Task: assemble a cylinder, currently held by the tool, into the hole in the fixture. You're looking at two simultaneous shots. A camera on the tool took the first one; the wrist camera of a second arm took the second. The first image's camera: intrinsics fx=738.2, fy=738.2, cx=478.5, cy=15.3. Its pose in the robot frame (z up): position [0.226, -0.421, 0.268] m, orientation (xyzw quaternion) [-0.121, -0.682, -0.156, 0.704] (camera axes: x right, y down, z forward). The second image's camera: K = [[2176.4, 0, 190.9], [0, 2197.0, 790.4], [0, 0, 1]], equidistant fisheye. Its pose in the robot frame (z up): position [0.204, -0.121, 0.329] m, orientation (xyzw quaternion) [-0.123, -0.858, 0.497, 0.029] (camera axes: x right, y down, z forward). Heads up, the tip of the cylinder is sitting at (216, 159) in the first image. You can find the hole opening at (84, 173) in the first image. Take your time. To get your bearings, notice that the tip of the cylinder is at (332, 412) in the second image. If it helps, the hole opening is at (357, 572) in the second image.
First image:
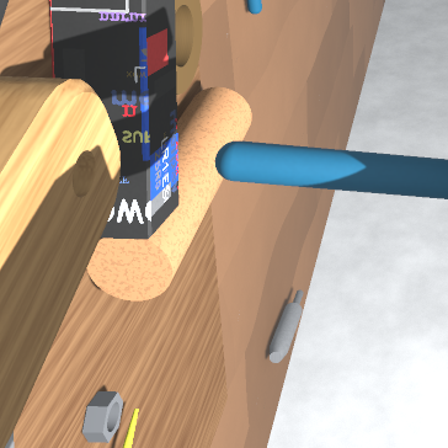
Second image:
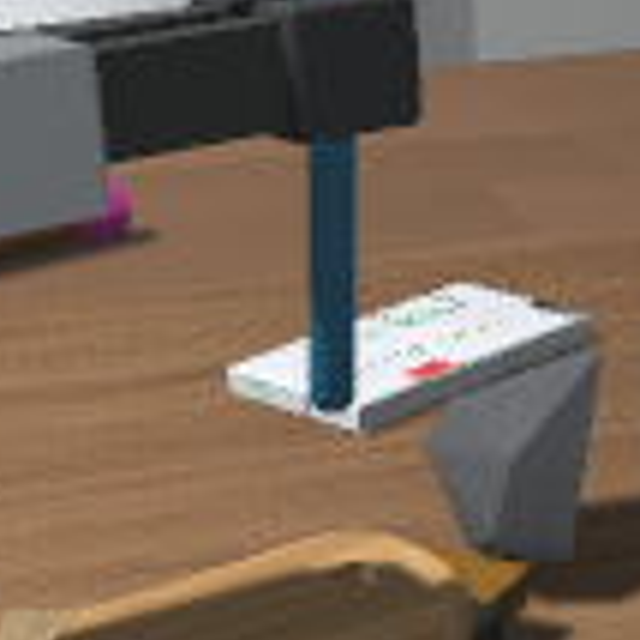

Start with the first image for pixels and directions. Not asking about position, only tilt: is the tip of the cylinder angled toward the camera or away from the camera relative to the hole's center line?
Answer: Toward
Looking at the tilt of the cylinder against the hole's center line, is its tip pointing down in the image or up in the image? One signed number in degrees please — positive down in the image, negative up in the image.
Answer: -3
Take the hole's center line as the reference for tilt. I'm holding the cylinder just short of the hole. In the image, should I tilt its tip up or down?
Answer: Down
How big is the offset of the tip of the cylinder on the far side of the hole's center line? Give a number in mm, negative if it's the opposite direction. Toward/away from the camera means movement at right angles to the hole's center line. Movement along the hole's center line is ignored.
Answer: -3
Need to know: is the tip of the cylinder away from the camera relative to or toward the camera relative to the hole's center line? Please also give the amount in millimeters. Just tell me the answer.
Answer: 3 mm toward
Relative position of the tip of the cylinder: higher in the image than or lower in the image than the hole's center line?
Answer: Higher
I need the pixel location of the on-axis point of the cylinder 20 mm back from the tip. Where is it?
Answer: (355, 171)
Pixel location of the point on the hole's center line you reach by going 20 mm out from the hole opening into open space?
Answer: (222, 178)
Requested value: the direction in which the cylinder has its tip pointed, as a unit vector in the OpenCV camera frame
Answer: [-0.99, -0.11, -0.09]
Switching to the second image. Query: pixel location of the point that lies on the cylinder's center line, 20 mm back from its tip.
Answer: (332, 256)
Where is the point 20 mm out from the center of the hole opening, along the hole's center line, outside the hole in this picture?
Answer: (350, 419)
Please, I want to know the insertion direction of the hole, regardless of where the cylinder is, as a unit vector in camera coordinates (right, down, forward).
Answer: [0.07, 0.86, 0.50]
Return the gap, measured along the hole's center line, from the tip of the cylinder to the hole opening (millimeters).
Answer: 20
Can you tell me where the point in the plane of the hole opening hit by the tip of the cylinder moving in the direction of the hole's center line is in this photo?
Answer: (339, 561)
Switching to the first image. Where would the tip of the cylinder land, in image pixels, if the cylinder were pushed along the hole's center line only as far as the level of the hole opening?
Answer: (76, 154)
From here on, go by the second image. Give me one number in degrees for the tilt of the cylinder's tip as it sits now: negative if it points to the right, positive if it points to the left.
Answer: +3°
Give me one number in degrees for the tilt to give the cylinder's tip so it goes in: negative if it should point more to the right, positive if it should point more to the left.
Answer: -3°
